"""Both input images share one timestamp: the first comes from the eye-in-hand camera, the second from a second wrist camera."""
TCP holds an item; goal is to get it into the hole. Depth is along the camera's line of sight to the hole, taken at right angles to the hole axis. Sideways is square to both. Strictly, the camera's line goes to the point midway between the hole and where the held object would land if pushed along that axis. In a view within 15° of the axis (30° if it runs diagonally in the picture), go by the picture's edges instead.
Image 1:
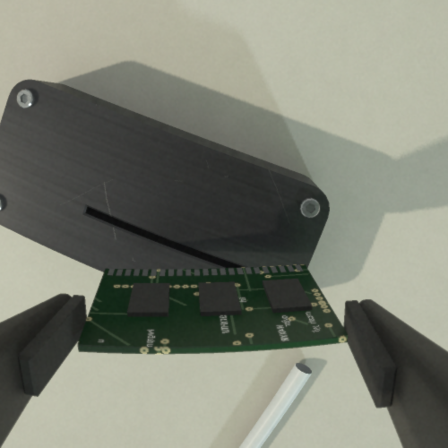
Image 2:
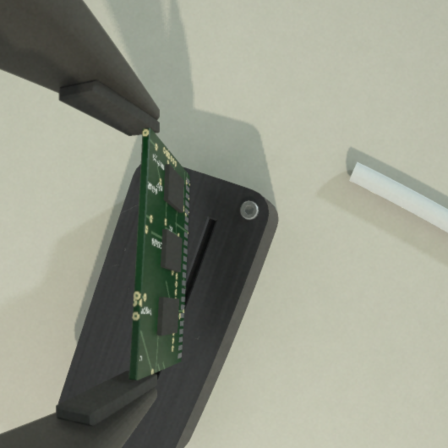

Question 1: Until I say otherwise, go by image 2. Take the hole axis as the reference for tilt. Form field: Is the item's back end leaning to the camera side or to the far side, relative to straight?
The back end leans 7° to the camera side.
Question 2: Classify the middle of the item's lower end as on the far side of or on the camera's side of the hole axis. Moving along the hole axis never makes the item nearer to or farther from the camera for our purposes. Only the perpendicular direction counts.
Camera's side
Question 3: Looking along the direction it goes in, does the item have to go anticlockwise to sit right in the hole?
No
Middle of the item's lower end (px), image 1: (205, 271)
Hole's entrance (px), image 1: (170, 244)
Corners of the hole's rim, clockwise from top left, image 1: (87, 206), (259, 272), (257, 279), (85, 213)
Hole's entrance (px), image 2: (182, 301)
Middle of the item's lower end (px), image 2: (183, 267)
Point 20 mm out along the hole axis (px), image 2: (155, 308)
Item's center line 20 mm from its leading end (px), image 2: (161, 258)
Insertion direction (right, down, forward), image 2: [0.45, 0.00, 0.89]
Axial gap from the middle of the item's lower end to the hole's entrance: 10.1 mm
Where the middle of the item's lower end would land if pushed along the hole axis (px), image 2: (195, 266)
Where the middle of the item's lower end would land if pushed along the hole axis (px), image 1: (208, 258)
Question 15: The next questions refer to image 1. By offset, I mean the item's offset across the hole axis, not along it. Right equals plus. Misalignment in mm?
10.4 mm
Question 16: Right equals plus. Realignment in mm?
-10.4 mm
